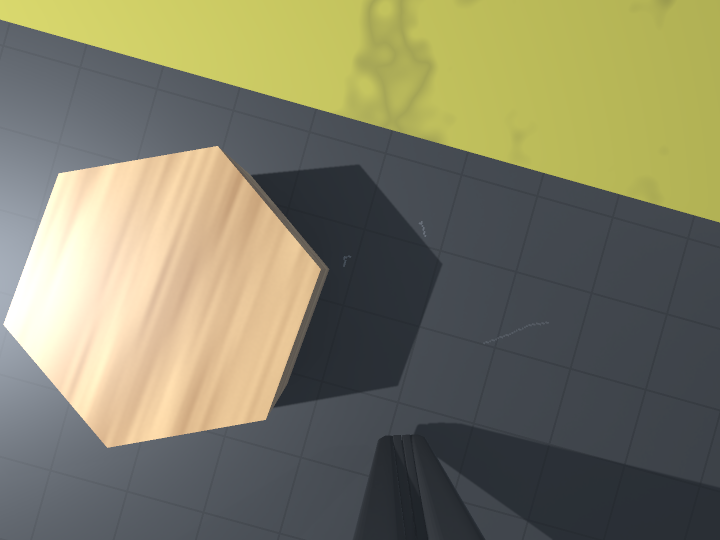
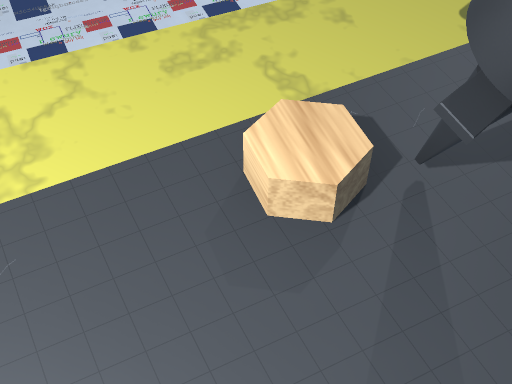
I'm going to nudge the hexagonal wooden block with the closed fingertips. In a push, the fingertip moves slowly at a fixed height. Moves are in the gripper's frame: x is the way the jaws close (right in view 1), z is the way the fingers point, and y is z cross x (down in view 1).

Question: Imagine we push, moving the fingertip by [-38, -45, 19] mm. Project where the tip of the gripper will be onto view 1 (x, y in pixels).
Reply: [250, 258]

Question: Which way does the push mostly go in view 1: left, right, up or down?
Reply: up

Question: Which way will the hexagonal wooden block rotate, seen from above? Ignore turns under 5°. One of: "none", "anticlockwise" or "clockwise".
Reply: anticlockwise
